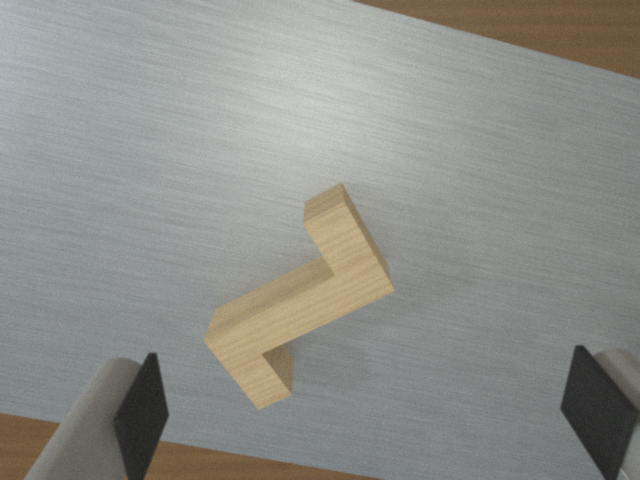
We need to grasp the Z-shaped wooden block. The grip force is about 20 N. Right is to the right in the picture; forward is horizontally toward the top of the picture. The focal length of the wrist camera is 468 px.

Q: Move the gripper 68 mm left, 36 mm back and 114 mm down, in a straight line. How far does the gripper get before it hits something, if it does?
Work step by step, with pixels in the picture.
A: Path of the gripper's tip: (364, 380) to (202, 281)
Height above the table: 134 mm to 20 mm
After 127 mm, a finger hits the Z-shaped wooden block at (335, 275).
Answer: About 127 mm

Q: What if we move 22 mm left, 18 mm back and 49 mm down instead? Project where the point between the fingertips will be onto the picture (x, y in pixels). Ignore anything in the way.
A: (287, 326)

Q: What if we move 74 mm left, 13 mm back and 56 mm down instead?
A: (144, 303)

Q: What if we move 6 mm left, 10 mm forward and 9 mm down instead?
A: (340, 324)

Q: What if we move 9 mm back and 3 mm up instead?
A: (363, 417)
